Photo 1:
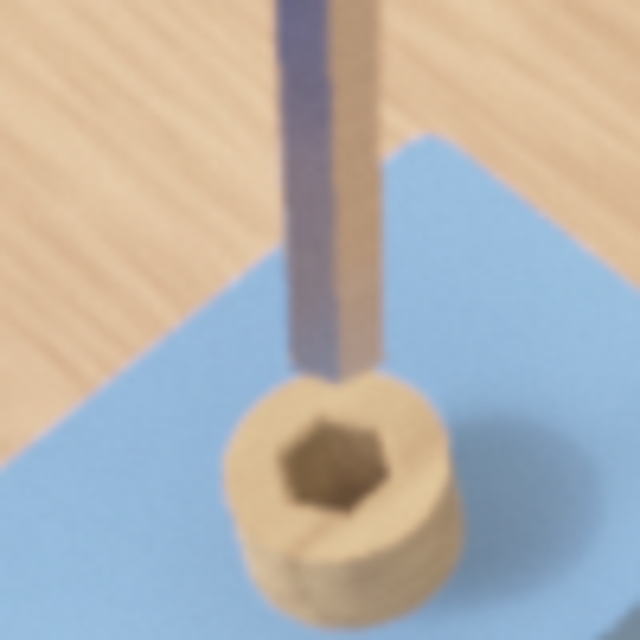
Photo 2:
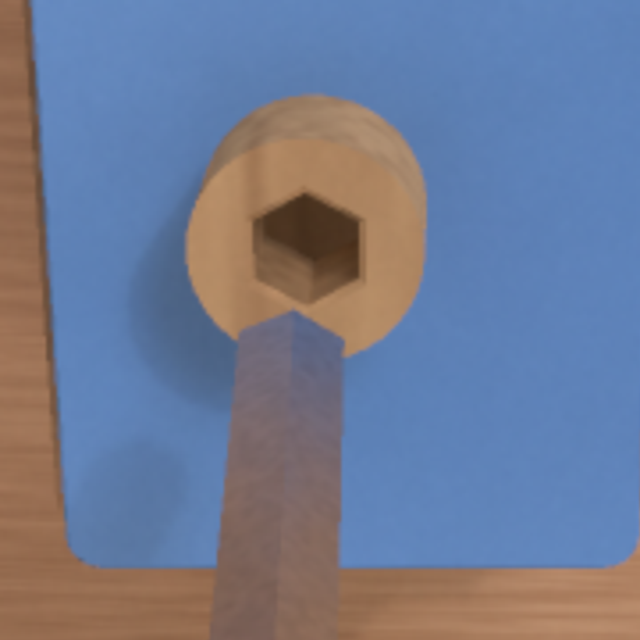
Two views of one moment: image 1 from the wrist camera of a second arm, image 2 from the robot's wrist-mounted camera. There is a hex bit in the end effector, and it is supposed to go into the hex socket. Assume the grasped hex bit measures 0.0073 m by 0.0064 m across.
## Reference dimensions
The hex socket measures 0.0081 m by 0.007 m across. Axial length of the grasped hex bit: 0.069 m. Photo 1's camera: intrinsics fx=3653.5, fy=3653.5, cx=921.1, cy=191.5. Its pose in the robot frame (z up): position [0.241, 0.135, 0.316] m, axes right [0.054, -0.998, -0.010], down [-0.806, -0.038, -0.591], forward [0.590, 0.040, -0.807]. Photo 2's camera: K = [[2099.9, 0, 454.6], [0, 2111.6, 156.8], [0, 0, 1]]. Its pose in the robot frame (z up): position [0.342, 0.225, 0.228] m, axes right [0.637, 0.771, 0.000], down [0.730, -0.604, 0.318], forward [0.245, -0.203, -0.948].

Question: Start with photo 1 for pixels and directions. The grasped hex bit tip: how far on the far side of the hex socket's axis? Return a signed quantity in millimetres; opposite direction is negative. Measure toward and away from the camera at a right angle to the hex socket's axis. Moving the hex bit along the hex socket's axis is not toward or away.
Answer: 0.9
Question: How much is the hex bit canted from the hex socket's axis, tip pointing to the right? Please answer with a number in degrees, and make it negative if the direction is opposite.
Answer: -8
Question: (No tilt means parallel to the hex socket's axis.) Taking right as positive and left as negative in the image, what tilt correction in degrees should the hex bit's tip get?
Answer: 8°
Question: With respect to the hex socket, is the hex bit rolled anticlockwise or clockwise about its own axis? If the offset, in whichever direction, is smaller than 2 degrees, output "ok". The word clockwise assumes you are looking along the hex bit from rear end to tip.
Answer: Clockwise
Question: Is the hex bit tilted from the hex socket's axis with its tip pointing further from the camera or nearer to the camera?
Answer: Nearer
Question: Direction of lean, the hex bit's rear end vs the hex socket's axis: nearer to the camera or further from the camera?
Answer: Further
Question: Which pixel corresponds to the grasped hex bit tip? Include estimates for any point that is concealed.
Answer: (336, 351)
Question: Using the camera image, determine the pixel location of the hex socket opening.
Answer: (336, 463)
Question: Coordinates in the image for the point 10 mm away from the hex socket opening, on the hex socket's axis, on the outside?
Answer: (316, 384)
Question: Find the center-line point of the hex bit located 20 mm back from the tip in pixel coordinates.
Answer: (329, 138)
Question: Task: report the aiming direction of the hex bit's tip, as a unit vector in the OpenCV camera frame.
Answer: [-0.09, 0.71, 0.70]
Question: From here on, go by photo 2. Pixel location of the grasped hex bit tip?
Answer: (289, 355)
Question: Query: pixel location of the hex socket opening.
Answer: (305, 252)
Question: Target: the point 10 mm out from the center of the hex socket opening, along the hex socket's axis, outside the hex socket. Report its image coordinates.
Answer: (294, 311)
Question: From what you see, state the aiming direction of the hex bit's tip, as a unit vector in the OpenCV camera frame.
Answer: [-0.03, -0.49, 0.87]
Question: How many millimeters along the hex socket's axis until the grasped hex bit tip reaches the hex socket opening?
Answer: 12.1 mm
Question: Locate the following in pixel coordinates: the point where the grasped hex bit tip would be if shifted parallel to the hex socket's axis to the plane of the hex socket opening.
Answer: (303, 281)
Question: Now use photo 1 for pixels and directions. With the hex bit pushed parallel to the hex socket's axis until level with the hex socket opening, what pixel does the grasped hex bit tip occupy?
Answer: (359, 446)
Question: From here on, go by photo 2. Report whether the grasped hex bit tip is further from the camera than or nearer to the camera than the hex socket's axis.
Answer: Further
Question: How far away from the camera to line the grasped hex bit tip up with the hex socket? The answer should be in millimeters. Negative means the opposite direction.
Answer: -2.0
